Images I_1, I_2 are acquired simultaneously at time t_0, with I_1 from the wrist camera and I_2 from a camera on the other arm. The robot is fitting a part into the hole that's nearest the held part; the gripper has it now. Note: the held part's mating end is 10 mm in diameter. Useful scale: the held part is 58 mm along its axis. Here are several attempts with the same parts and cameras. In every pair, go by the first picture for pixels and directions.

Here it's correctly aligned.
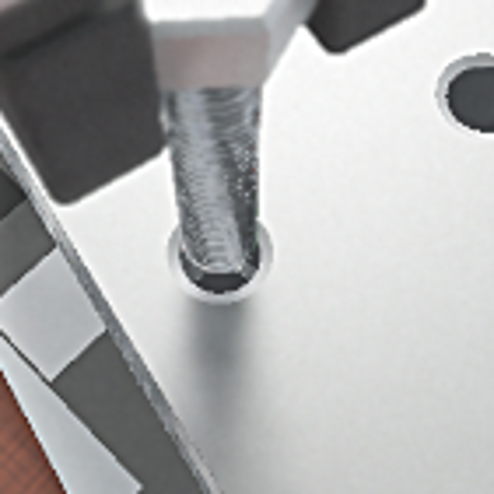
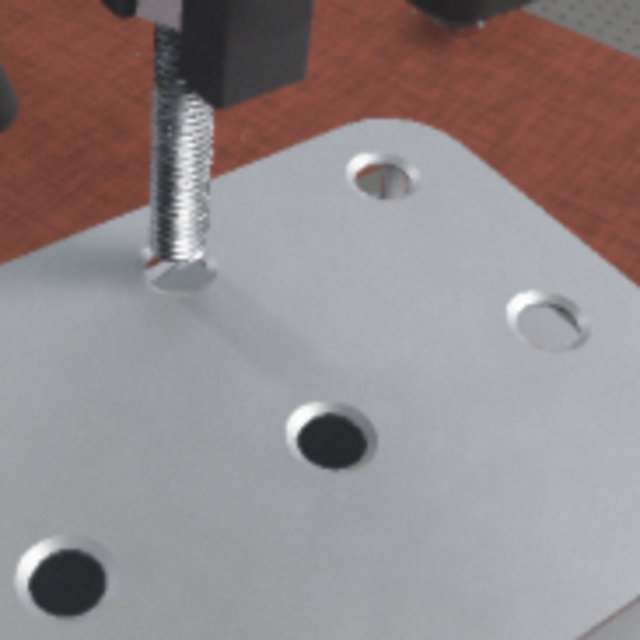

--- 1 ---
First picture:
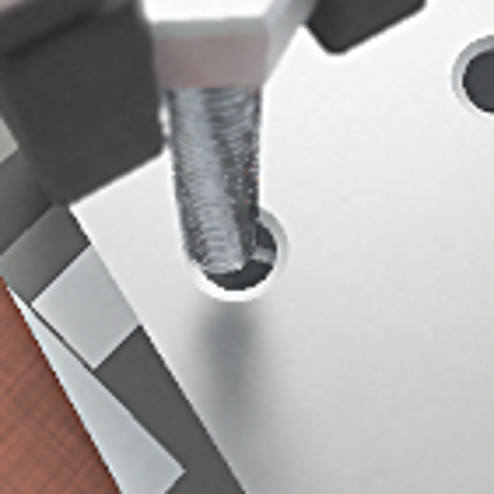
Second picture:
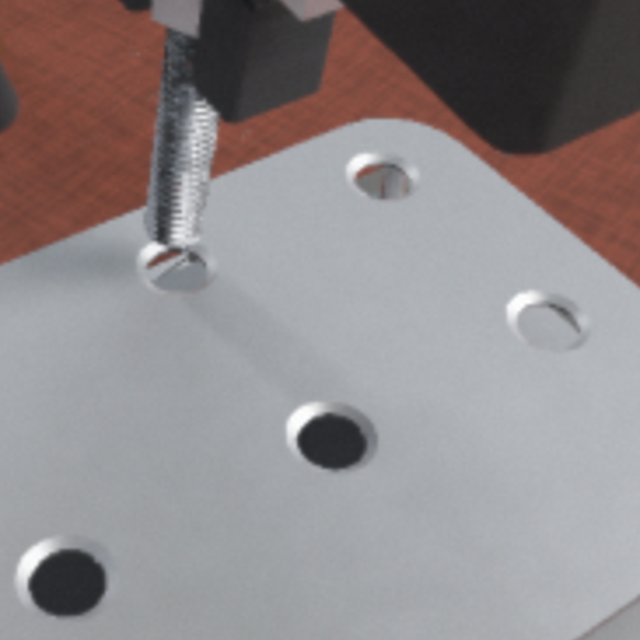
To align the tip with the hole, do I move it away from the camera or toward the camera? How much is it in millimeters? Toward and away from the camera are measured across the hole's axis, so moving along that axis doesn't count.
away, 0.4 mm

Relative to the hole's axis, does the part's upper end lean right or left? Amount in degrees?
right, 7 degrees

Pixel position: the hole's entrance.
[236, 250]
